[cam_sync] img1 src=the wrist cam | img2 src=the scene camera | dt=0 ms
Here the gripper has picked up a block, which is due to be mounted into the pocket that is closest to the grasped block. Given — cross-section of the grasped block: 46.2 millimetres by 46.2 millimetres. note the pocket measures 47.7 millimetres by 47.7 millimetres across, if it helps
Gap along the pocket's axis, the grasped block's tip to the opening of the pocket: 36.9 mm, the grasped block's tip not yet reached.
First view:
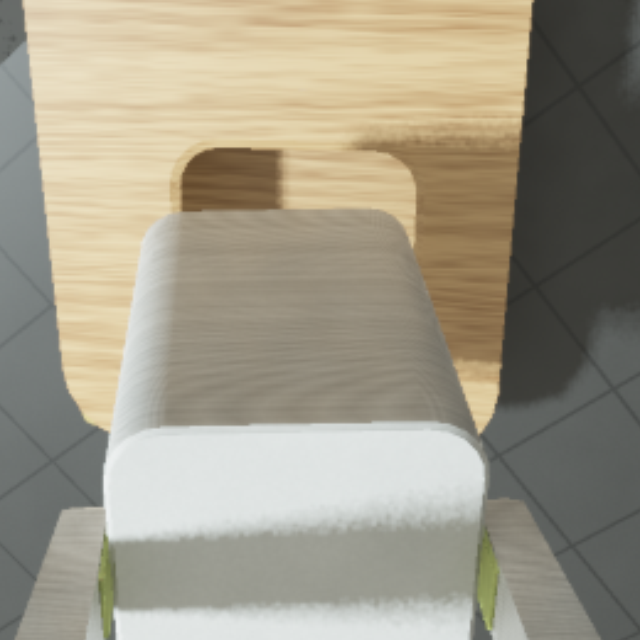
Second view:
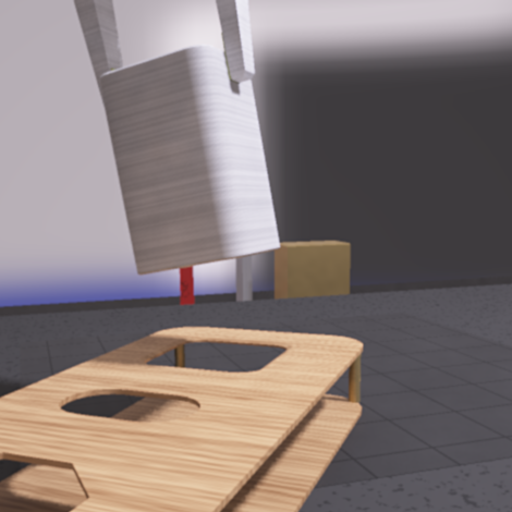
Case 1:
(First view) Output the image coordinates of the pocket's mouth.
(296, 264)

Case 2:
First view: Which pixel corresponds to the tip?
(275, 331)

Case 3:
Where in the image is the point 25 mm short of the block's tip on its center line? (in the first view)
(281, 399)

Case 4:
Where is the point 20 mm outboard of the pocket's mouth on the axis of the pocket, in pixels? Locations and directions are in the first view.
(282, 303)

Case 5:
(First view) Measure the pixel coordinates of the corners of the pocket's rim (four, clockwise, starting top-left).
(177, 147), (418, 154), (407, 374), (188, 361)

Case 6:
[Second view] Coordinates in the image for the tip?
(211, 261)

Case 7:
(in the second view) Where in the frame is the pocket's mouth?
(218, 352)

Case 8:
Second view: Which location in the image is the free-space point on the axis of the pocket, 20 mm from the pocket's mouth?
(217, 303)

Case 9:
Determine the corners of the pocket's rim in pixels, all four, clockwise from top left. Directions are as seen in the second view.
(136, 362), (190, 336), (292, 344), (253, 373)

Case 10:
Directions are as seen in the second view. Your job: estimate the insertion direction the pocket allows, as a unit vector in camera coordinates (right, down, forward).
[0.01, 0.98, 0.20]

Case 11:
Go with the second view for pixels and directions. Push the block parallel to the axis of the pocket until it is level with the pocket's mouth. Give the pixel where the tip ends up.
(213, 353)

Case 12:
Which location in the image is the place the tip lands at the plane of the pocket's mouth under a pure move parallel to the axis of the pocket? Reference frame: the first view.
(302, 255)

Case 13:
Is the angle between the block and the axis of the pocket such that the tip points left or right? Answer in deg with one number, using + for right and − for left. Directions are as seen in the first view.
-10

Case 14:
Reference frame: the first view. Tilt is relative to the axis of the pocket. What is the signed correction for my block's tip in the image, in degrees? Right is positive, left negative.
10°

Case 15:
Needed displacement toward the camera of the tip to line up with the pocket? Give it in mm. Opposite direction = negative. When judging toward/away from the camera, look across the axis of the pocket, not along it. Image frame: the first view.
-2.3

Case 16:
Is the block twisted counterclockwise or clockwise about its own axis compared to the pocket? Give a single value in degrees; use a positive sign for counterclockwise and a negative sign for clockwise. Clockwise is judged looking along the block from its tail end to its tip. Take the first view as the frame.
-1

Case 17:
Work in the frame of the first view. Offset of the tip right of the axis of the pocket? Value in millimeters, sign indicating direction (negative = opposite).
+0.7
